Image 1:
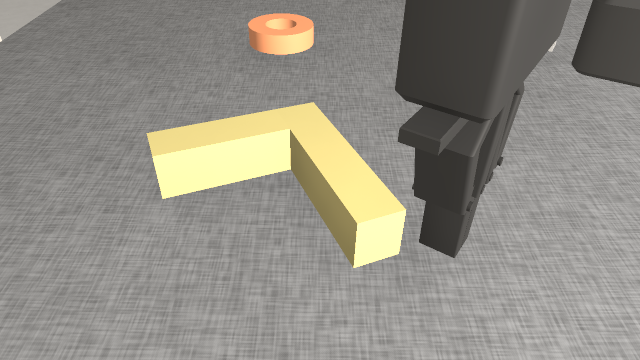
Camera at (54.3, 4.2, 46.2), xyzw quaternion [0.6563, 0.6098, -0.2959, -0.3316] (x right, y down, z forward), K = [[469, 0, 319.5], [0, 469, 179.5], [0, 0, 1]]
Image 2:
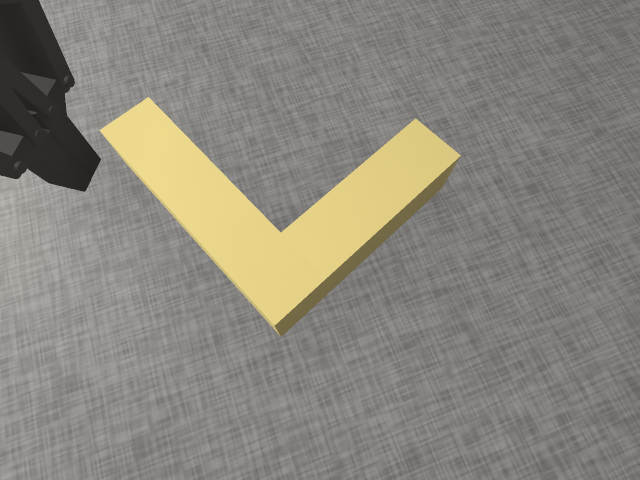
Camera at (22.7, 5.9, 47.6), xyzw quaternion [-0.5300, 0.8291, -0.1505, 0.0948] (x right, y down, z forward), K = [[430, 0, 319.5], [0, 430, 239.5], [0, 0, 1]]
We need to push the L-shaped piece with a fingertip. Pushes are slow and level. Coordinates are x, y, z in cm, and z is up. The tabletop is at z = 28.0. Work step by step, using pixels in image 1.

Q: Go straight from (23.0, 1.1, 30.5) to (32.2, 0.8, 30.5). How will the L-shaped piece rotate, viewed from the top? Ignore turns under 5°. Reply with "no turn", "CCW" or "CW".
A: Center of mass: (284, 164)
Path: (239, 92) to (224, 166)
Looking along the push, its line passes 3.4 cm right of the center of mass.
Pushing on the right turns it counterclockwise.
Answer: CCW
